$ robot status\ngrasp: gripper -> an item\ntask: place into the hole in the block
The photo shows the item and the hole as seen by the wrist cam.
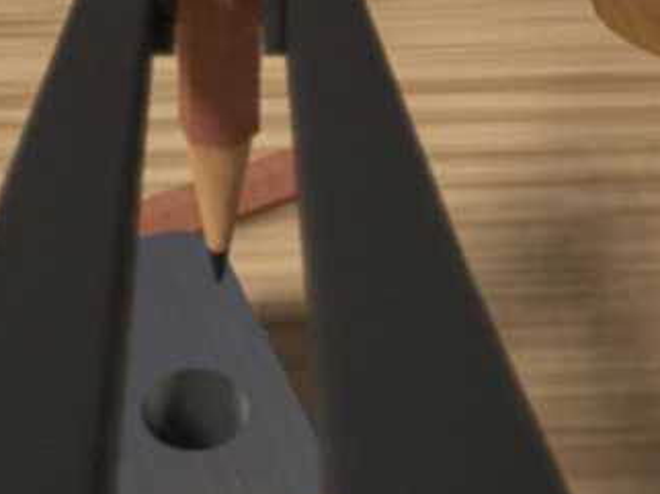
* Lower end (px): [219, 280]
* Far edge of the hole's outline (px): [194, 368]
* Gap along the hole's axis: 0.014 m
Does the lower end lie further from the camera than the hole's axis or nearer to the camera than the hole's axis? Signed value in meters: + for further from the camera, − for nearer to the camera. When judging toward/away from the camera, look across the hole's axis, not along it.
0.006
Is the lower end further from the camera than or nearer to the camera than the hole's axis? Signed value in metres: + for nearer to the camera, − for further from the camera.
-0.006
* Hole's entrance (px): [194, 408]
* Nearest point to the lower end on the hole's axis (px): [191, 316]
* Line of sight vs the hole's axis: 44°
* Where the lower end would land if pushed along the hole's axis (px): [220, 370]
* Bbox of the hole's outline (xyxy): [141, 368, 247, 451]
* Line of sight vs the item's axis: 50°
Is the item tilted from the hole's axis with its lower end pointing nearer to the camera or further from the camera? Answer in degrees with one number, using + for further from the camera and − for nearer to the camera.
-1
